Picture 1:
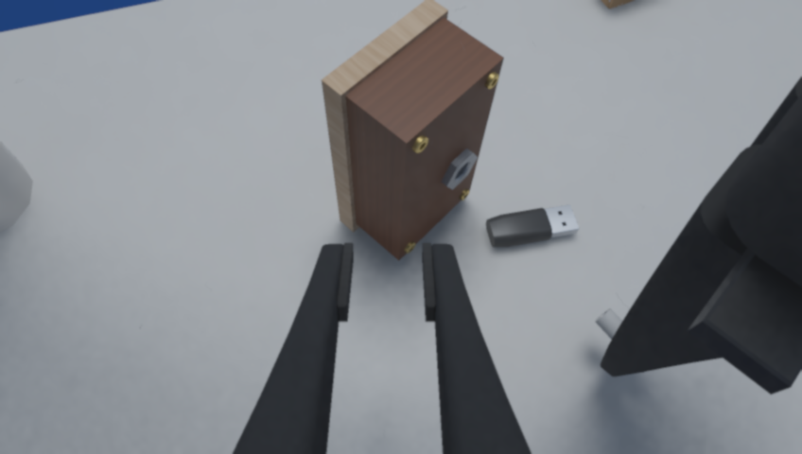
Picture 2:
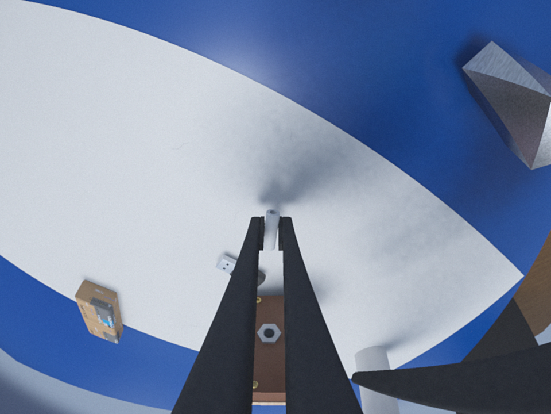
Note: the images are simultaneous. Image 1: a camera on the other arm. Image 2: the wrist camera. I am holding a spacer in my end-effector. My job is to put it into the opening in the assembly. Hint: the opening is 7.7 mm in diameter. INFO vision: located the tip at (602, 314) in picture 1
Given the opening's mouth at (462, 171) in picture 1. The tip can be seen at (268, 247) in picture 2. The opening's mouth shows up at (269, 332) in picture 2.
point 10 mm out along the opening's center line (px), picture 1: (483, 188)
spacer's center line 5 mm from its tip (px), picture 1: (612, 325)
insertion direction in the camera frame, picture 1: [-0.73, -0.61, 0.30]
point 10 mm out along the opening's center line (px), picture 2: (268, 326)
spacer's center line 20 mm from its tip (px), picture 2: (272, 217)
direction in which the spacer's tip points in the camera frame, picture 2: [-0.11, 0.88, 0.46]
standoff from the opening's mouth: 69 mm
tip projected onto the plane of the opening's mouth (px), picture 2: (270, 311)
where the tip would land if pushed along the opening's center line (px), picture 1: (455, 198)
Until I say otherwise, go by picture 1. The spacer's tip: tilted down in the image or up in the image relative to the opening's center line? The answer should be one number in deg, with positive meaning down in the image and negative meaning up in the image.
-9
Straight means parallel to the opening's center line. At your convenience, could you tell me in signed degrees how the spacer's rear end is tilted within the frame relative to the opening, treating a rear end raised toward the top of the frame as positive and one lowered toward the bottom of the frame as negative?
-9°
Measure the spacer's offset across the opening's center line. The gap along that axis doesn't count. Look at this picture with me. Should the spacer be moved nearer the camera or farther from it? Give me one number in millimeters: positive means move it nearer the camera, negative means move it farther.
+16 mm
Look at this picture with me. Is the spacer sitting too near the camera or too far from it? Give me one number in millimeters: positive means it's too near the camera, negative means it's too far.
-16 mm
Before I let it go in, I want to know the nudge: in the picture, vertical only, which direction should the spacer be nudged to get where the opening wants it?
Up
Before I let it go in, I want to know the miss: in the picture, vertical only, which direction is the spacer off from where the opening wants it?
Down
